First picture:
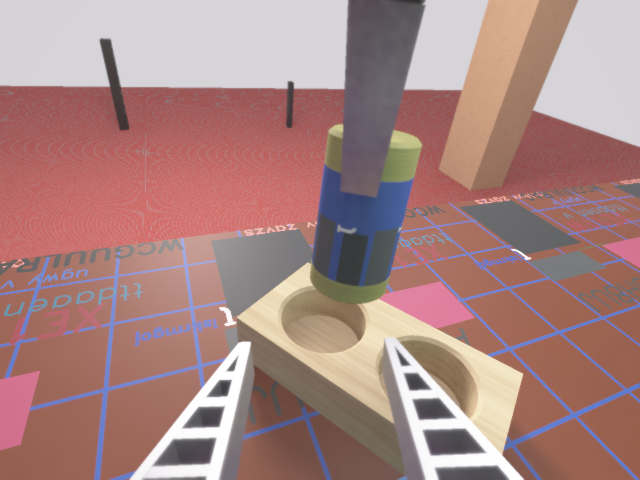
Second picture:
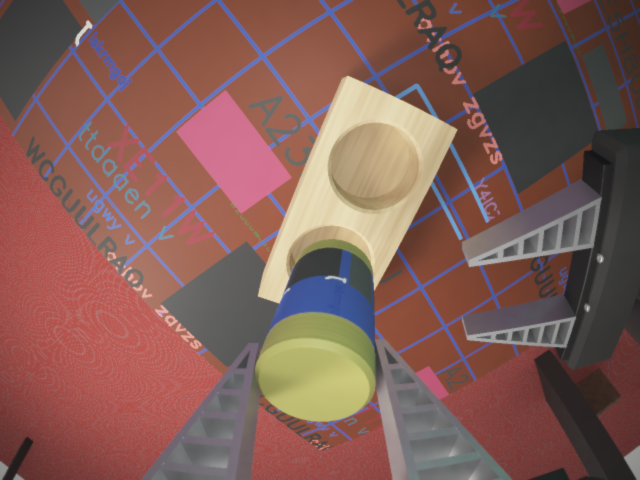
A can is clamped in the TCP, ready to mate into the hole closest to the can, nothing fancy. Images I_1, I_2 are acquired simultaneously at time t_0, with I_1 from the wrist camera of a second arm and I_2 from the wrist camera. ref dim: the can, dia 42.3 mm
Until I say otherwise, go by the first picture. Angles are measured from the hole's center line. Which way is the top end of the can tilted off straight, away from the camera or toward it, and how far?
Away from the camera, 8 degrees

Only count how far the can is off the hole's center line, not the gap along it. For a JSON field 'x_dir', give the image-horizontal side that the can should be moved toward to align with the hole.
left
